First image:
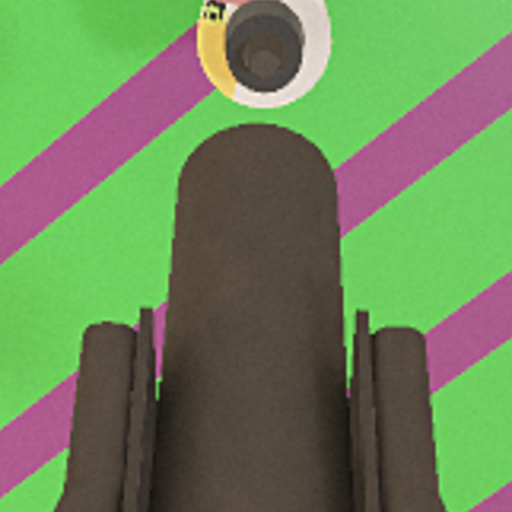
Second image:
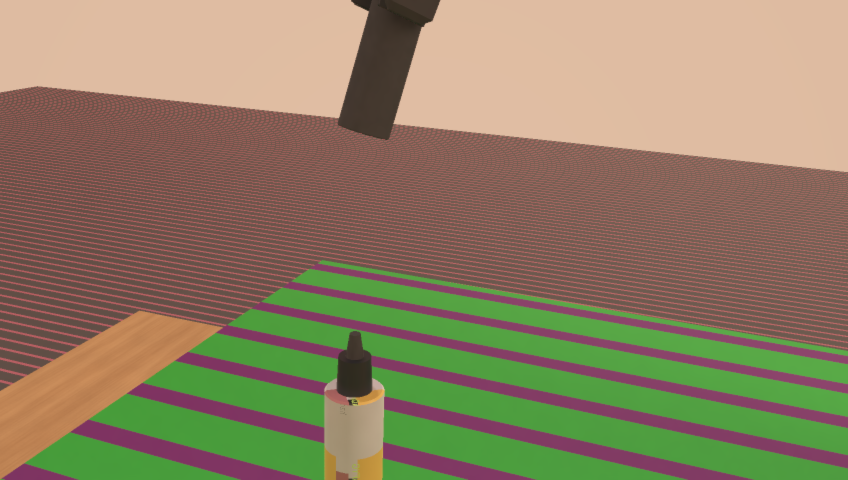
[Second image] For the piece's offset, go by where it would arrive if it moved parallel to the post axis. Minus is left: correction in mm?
-2 mm
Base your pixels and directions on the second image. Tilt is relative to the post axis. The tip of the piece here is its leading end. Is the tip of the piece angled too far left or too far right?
Too far left
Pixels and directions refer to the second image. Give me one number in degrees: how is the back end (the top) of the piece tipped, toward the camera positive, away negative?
-8°
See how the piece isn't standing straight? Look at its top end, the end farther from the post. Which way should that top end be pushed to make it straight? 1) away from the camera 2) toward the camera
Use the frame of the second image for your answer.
2
